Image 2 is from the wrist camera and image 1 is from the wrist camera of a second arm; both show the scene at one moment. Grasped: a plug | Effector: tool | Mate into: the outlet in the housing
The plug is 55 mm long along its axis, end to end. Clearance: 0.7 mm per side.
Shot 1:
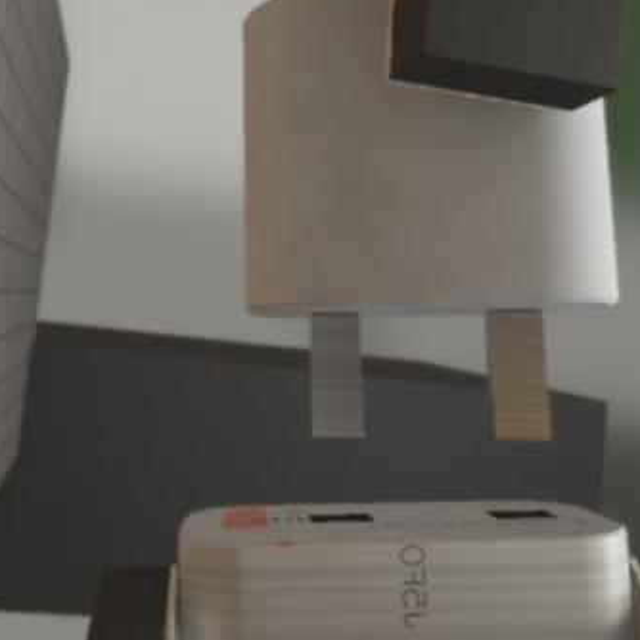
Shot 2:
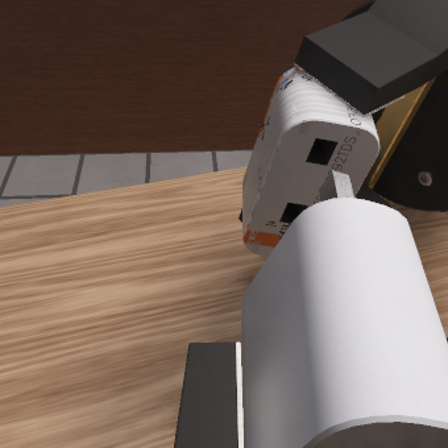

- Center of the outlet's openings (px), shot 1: [430, 516]
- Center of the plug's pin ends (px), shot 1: [427, 439]
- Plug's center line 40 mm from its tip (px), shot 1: [414, 128]
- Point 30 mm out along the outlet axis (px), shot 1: [416, 273]
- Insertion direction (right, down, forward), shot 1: [0.02, 0.99, -0.15]
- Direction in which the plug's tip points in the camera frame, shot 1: [0.01, 0.99, -0.14]
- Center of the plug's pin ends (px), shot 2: [310, 212]
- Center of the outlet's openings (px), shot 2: [306, 184]
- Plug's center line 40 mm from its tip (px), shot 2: [336, 385]
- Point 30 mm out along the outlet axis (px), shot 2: [321, 291]
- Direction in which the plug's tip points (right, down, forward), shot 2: [0.02, -0.63, 0.77]
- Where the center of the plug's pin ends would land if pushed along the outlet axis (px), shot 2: [307, 184]
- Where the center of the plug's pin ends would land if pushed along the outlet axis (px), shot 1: [432, 516]
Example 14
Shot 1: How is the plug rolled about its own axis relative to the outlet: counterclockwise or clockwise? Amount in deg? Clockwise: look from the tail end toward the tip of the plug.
Clockwise, 8 degrees
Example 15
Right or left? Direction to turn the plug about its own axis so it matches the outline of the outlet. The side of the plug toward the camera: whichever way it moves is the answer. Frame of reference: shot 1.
Right
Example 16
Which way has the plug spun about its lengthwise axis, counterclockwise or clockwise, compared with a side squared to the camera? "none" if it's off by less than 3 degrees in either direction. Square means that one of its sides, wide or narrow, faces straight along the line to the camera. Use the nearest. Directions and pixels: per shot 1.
Counterclockwise
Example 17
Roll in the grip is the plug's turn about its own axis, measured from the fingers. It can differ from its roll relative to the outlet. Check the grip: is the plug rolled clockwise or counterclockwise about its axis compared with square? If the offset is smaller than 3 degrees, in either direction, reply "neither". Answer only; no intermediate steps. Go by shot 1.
Clockwise
